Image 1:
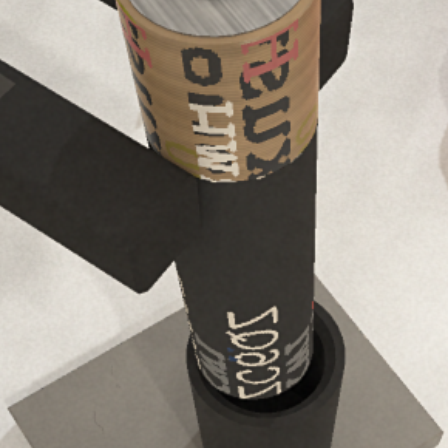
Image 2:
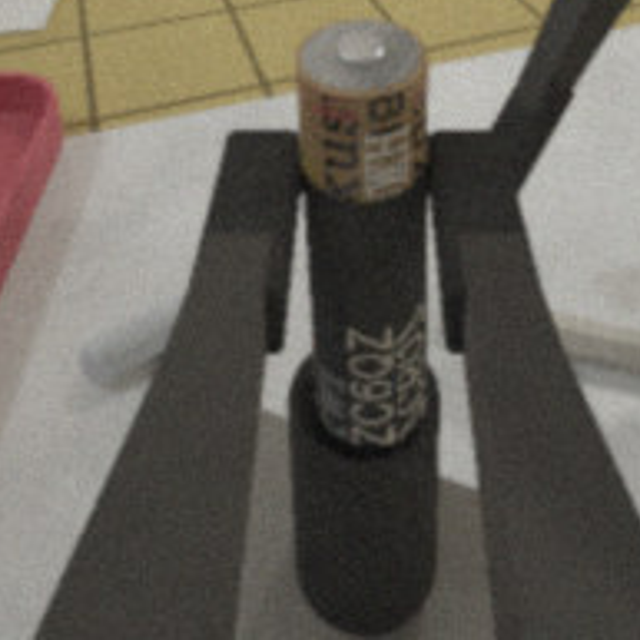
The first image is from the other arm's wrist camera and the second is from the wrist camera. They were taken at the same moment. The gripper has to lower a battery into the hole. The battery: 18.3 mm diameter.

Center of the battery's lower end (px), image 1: x=254, y=348
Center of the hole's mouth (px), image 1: x=266, y=354
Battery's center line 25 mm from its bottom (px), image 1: x=244, y=250
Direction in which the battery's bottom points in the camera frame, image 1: [0.01, 0.41, 0.91]
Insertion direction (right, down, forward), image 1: [-0.02, 0.38, 0.93]
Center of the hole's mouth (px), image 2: x=364, y=396
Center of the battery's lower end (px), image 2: x=371, y=391
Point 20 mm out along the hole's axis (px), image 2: x=362, y=300
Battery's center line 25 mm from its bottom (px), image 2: x=368, y=275
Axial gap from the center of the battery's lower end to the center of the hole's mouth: 3 mm
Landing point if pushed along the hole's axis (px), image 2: x=371, y=403
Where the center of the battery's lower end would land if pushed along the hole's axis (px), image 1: x=254, y=355
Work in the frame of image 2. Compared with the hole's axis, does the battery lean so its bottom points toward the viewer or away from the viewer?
Away
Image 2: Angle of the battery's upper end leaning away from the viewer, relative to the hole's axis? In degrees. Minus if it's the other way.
-3
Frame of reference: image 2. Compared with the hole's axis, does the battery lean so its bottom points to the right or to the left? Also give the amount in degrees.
1 deg right
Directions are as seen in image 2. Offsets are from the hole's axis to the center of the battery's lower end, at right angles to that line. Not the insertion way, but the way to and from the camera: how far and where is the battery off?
1 mm too close to the camera
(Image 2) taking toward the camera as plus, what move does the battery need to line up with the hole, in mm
-1 mm
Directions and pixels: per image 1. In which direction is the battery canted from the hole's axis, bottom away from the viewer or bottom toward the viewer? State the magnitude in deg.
2 deg toward
